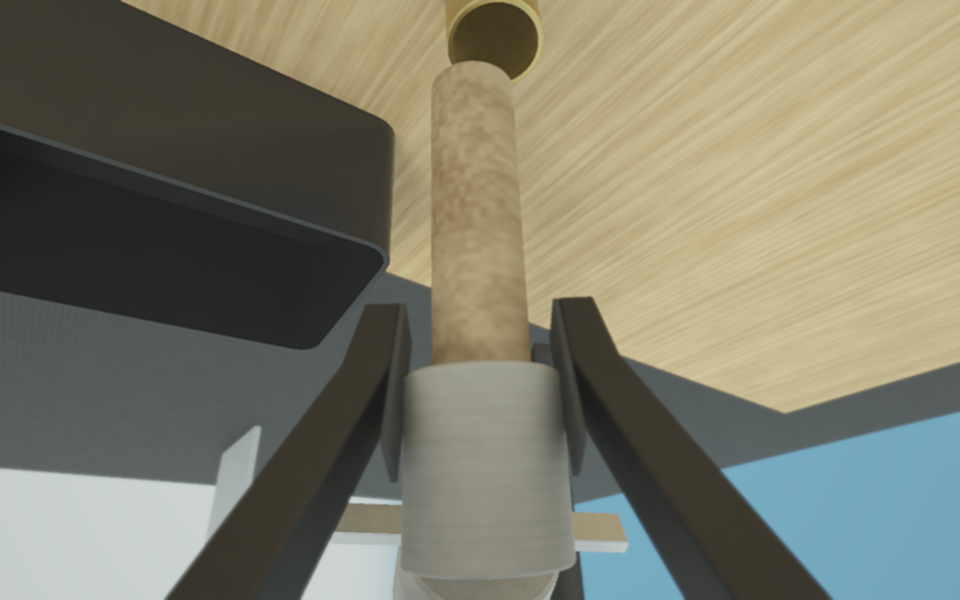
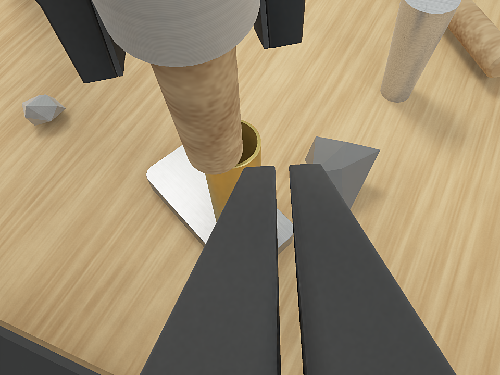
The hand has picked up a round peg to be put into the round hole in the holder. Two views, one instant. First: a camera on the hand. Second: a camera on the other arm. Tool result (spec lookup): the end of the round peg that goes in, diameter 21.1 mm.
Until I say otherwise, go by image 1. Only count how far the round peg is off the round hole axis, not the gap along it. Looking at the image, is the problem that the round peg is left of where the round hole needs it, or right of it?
It's left of it.
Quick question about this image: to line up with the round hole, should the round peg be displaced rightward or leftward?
It should be displaced rightward.
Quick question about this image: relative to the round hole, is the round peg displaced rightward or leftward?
It's displaced leftward.
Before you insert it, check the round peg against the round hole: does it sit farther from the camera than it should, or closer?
Farther
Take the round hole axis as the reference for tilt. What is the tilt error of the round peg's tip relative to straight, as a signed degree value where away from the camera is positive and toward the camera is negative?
-12°
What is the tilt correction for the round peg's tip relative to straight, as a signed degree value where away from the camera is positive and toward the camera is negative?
+12°
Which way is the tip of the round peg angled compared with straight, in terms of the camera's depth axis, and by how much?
Toward the camera, 12°
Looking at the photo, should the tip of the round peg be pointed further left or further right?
It should be pointed further left.
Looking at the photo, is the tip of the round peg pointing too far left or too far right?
It's pointing too far right.
